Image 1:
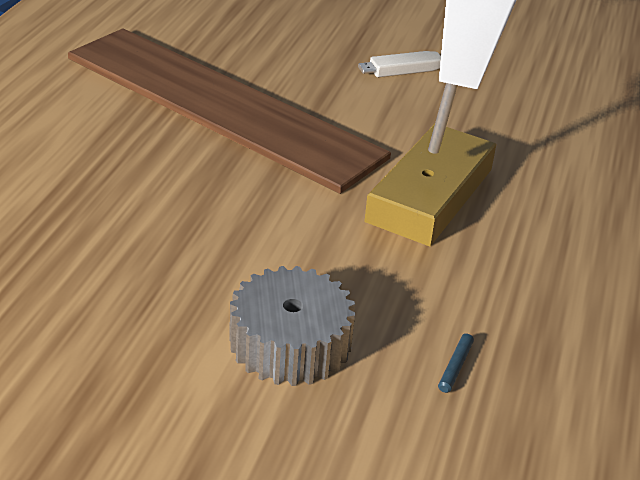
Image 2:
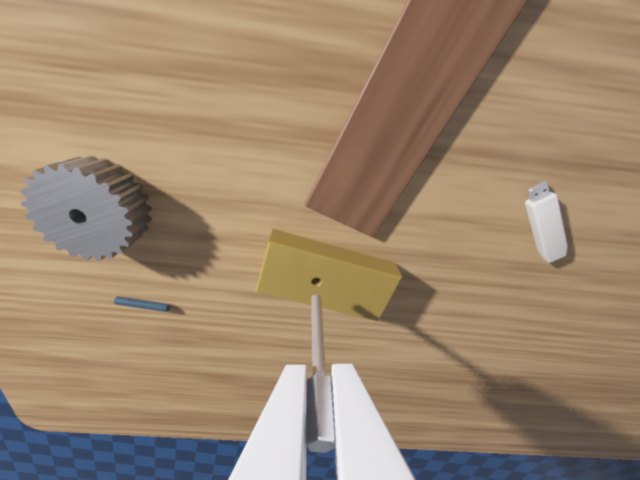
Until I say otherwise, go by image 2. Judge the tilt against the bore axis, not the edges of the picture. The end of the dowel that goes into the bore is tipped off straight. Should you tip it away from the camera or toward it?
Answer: away
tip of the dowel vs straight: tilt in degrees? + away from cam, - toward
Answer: -6°
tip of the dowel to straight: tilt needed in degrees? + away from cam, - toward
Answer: +6°
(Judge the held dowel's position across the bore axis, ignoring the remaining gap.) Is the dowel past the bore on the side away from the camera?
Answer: Yes
